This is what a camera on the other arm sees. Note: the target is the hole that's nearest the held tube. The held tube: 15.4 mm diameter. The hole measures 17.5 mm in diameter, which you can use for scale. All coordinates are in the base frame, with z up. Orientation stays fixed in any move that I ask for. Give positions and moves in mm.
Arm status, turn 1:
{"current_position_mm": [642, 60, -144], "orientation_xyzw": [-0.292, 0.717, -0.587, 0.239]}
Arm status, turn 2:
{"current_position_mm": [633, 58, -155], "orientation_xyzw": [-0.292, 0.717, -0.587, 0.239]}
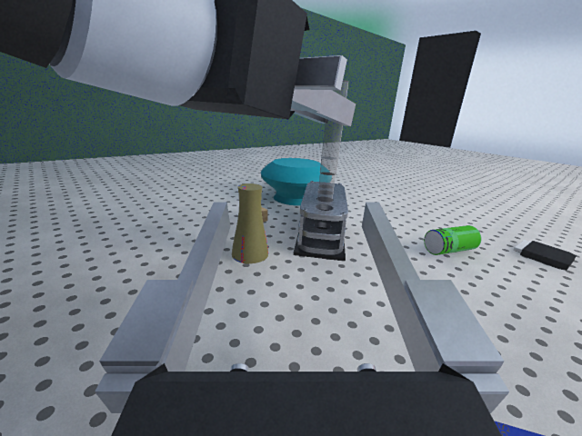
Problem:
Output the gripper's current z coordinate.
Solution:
-155
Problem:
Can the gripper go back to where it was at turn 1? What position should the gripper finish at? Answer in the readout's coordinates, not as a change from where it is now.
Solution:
[642, 60, -144]
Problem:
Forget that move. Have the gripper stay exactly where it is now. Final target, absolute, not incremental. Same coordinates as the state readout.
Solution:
[633, 58, -155]
